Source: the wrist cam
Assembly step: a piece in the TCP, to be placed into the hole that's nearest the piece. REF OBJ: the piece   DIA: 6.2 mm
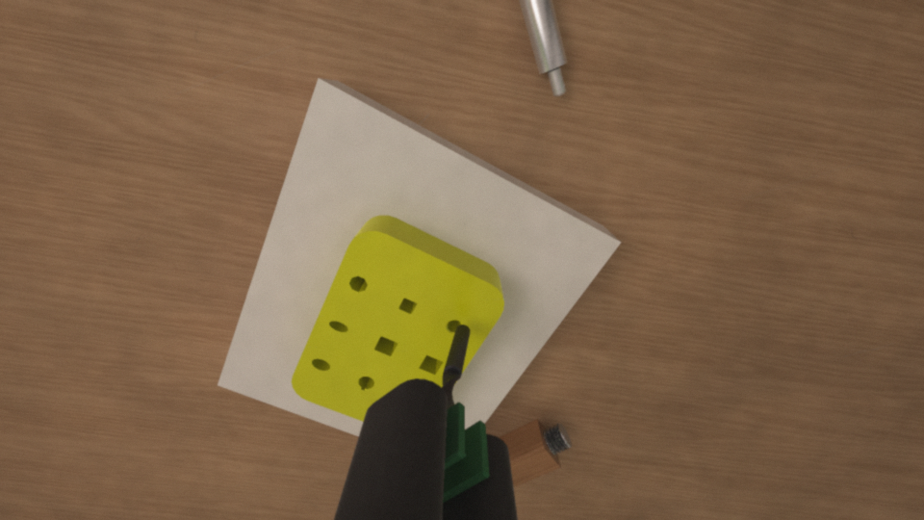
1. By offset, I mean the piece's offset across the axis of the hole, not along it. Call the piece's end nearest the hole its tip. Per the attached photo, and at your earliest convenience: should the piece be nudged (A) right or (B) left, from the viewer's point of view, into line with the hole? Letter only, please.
B
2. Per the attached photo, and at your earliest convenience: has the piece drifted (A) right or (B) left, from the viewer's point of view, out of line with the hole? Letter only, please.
A
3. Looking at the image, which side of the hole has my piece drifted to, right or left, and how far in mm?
Right, 3.7 mm
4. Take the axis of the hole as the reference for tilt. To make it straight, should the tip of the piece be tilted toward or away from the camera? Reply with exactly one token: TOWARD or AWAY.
TOWARD
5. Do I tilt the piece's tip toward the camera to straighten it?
Yes.
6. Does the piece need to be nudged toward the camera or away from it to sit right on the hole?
Away from it
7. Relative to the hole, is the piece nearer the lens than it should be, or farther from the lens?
Nearer
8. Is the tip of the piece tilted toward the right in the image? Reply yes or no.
yes
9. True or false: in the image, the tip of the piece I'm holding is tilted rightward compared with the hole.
True
